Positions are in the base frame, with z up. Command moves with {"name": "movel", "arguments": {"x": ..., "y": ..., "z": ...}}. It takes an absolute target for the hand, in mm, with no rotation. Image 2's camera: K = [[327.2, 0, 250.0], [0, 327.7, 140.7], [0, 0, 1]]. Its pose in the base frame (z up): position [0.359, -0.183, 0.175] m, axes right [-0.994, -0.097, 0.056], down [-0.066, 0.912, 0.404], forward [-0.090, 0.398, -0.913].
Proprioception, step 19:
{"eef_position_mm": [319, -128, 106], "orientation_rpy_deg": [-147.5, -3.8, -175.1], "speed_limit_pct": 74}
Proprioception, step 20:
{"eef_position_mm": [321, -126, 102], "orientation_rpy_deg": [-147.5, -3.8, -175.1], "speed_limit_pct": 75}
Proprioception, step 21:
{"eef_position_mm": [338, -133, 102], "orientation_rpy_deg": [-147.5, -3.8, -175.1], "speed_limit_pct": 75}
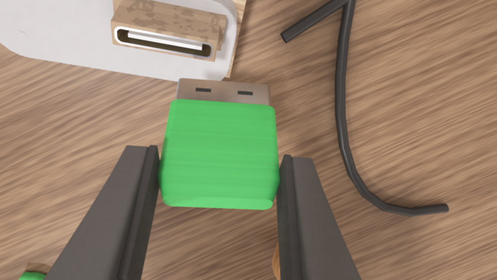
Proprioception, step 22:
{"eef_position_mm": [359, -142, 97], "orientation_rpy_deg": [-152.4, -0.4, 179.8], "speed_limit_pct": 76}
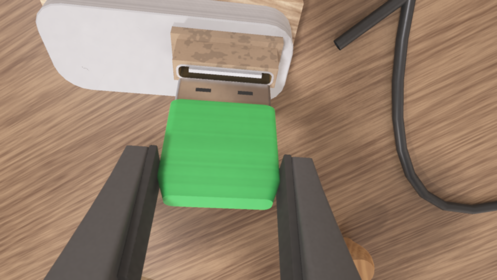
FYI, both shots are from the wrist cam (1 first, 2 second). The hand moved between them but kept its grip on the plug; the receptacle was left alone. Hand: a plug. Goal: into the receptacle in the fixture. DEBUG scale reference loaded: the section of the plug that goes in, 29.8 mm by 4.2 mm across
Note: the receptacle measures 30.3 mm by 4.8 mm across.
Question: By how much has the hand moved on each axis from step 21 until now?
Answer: [21, -9, -5]

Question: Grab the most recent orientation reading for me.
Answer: [-152.4, -0.4, 179.8]

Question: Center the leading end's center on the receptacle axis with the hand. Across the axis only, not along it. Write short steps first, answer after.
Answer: Now at [359, -142, 97]
Move by [0, -2, 1]
x: 359 + 0 = 359
y: -142 - 2 = -144
z: 97 + 1 = 98
Answer: {"name": "movel", "arguments": {"x": 359, "y": -144, "z": 98}}

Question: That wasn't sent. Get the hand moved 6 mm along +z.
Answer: {"name": "movel", "arguments": {"x": 359, "y": -142, "z": 103}}
